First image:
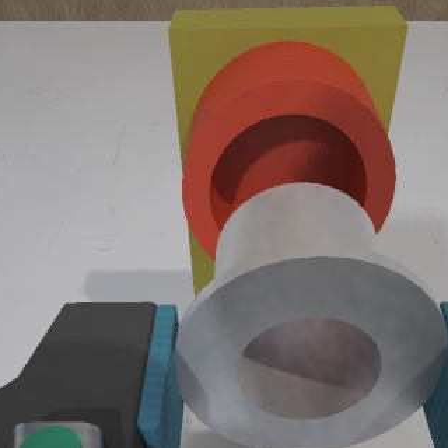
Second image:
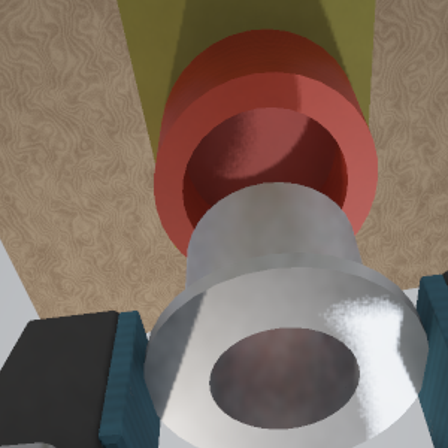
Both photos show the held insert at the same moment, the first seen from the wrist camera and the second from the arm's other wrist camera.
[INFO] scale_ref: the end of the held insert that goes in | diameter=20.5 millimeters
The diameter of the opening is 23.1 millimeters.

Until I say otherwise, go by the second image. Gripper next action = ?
It's lined up and straight, so slide it straight in.
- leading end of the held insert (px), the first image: [295, 260]
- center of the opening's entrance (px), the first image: [287, 197]
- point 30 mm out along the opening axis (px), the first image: [302, 333]
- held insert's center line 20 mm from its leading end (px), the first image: [308, 372]
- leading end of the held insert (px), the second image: [270, 261]
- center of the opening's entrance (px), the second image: [264, 193]
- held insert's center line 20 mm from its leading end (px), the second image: [283, 381]
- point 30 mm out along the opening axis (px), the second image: [280, 339]
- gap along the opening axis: 16.1 mm
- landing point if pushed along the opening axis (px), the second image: [263, 193]
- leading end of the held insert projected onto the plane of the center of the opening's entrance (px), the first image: [288, 197]
